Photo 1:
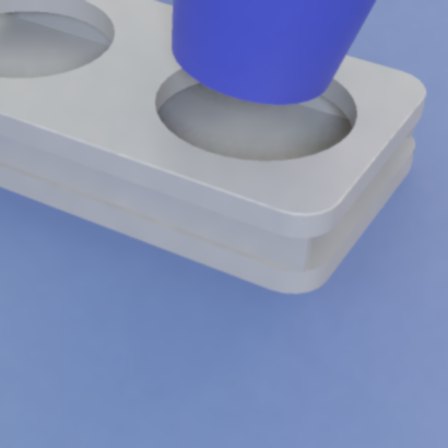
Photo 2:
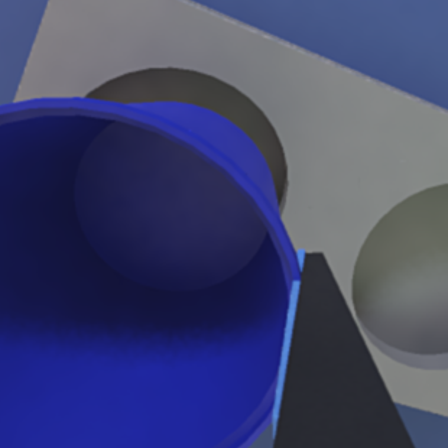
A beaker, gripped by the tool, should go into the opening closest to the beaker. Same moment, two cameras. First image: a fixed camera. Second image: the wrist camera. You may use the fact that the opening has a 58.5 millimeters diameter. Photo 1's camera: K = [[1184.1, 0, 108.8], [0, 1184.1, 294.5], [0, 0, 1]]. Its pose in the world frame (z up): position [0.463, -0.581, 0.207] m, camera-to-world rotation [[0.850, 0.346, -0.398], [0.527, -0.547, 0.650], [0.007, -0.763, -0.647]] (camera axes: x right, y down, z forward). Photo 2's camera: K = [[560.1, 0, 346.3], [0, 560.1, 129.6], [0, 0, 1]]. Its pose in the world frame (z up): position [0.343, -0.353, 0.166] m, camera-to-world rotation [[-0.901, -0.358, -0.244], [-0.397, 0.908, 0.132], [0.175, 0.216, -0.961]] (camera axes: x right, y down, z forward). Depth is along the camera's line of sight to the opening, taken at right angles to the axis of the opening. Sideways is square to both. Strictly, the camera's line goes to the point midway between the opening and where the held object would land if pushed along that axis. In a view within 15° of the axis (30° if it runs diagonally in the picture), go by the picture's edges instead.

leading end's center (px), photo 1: [251, 60]
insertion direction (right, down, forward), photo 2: [-0.17, -0.22, 0.96]
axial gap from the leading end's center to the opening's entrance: 14 mm
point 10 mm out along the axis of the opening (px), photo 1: [258, 74]
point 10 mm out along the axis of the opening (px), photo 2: [166, 197]

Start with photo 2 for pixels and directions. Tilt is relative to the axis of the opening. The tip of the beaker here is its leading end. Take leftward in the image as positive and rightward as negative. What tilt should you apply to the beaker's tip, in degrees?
8°

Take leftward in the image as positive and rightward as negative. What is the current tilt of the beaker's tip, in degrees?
-8°
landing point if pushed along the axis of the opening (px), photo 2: [181, 181]
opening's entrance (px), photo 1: [255, 104]
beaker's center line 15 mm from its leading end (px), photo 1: [264, 12]
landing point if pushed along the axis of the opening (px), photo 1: [247, 104]

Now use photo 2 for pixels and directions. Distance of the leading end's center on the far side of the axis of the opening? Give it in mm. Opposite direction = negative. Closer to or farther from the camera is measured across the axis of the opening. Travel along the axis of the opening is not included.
-1
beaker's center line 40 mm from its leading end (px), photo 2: [103, 292]
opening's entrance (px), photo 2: [171, 183]

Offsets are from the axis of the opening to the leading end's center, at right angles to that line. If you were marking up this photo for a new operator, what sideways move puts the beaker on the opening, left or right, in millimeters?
Left, 2 mm

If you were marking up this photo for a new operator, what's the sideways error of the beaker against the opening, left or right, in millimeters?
Right, 2 mm

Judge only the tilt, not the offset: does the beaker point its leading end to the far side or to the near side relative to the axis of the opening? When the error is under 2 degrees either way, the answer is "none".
near side
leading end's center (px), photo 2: [174, 201]

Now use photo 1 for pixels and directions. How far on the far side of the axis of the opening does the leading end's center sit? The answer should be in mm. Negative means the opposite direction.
0
